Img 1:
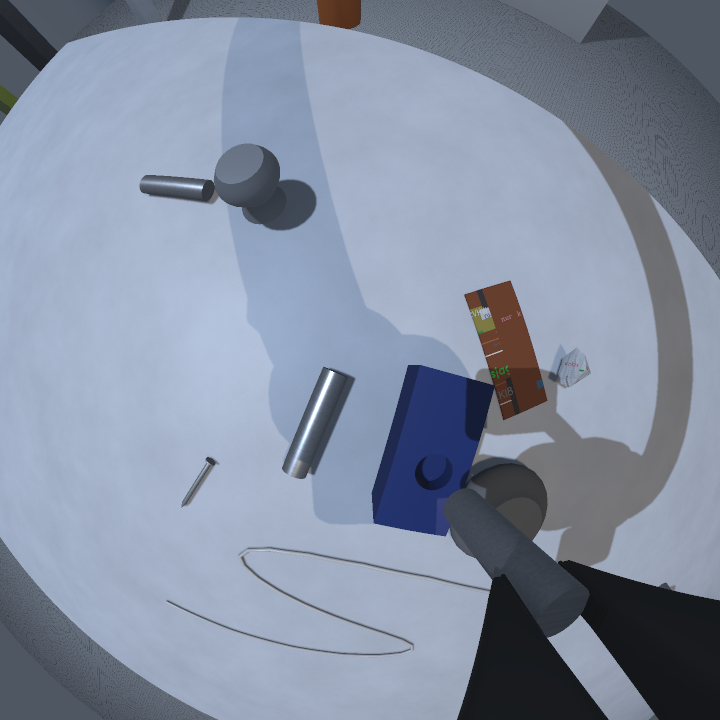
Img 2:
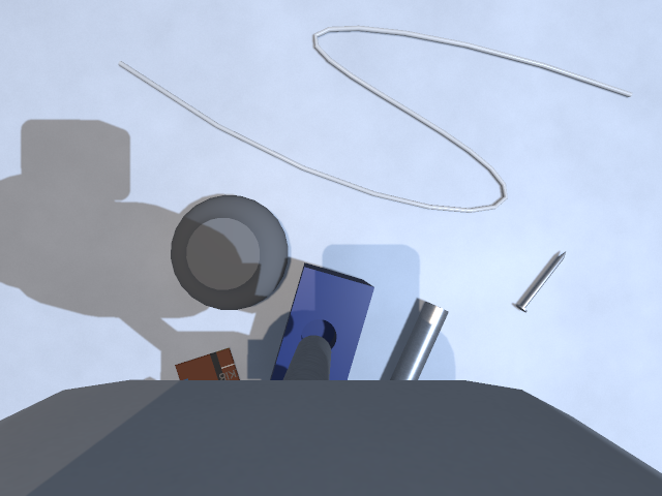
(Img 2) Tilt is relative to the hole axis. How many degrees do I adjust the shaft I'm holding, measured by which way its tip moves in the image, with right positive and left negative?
-5°
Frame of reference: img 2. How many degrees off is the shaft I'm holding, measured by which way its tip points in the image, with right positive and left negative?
5°
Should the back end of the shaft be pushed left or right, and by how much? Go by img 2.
Right, 5°
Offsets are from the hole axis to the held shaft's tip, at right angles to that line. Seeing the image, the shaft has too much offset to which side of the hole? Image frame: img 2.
The left
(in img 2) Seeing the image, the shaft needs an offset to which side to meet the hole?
The right
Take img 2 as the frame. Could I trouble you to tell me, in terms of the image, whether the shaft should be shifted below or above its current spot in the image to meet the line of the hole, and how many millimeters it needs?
Below, 2.2 mm
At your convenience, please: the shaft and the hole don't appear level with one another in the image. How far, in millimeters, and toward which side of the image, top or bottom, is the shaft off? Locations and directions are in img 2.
Toward the top, 2.2 mm
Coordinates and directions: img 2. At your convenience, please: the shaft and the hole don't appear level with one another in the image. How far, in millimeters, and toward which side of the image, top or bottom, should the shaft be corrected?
Toward the bottom, 2.2 mm
